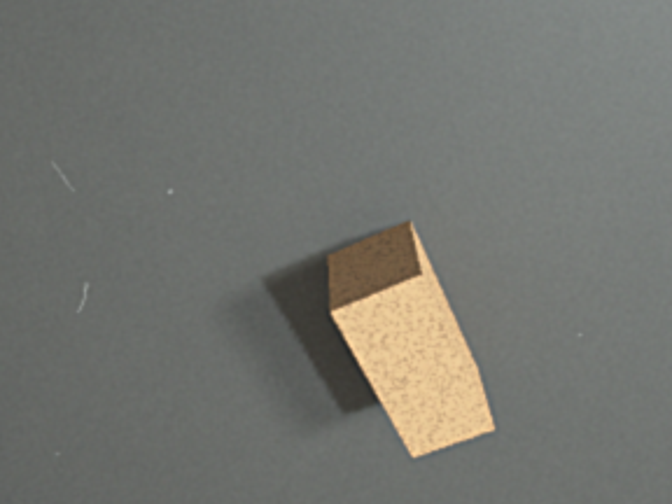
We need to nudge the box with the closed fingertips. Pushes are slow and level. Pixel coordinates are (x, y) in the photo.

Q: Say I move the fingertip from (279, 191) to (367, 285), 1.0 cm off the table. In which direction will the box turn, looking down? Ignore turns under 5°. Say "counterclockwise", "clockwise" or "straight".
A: straight
